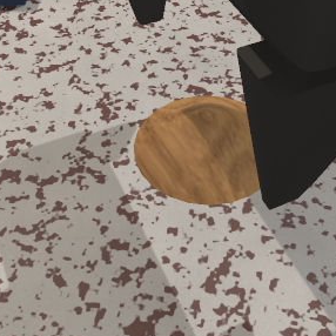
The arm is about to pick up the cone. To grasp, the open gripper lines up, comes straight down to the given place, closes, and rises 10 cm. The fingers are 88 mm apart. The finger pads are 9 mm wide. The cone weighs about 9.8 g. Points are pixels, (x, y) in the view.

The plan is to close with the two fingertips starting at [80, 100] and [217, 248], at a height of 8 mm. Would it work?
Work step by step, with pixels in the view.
Way in: clear.
Between the pads: nothing. They close 6 mm short of it.
Answer: No.
